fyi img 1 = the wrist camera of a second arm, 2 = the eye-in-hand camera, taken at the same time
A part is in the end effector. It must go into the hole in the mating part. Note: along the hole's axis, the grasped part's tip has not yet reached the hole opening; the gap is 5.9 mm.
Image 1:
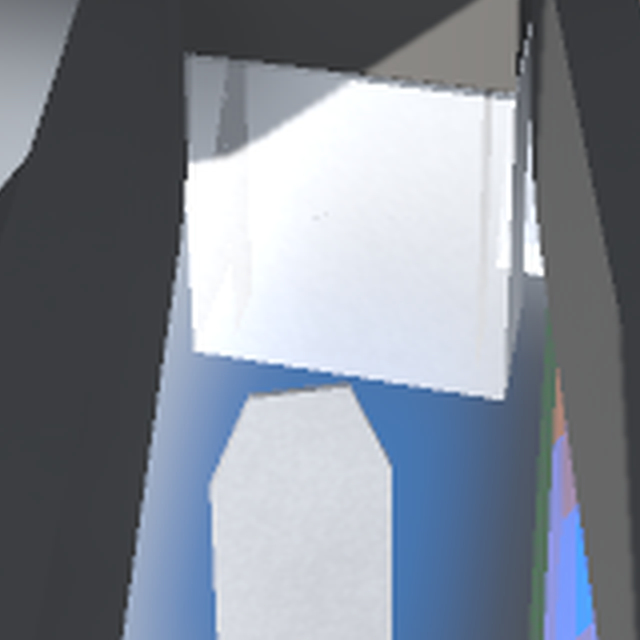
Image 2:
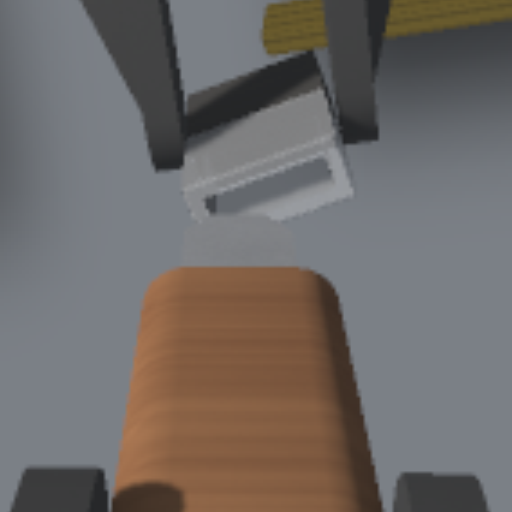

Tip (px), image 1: [299, 390]
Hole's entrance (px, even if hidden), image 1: [360, 331]
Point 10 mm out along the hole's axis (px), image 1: [361, 439]
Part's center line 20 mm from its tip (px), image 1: [304, 601]
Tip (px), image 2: [237, 216]
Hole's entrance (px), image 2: [269, 193]
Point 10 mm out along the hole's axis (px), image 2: [272, 217]
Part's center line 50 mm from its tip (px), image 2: [241, 360]
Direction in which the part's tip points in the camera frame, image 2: [-0.01, -0.30, 0.95]
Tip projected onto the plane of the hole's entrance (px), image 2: [237, 202]
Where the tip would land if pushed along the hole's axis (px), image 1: [298, 325]

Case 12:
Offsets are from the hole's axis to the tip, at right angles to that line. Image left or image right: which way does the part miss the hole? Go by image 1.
Image left

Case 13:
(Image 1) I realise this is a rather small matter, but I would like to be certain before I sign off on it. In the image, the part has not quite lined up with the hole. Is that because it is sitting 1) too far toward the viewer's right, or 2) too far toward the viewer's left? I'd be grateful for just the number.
2

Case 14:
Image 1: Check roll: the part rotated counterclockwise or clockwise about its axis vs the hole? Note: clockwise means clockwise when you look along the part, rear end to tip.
Clockwise
